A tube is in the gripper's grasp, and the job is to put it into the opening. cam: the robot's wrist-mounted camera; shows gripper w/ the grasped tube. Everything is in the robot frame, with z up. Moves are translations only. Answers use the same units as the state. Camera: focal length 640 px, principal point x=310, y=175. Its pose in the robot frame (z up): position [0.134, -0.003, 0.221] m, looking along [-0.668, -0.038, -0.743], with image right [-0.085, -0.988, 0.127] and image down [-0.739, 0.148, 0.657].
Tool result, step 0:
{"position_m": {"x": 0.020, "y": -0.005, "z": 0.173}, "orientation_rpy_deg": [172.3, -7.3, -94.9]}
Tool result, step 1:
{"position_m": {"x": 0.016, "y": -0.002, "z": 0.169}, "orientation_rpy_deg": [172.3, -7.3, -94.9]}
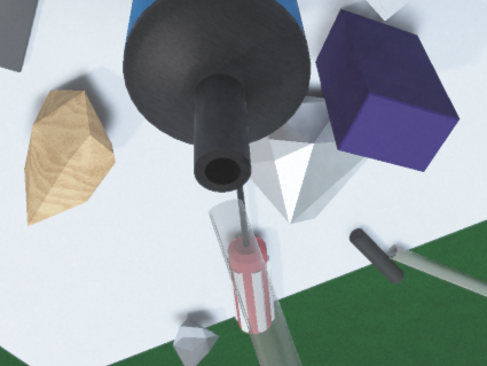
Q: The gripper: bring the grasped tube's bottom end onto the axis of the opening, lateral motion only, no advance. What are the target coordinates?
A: {"x": 0.014, "y": -0.002, "z": 0.169}

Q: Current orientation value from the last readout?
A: [172.3, -7.3, -94.9]

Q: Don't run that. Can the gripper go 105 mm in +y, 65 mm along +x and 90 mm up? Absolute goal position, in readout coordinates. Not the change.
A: {"x": 0.081, "y": 0.103, "z": 0.259}
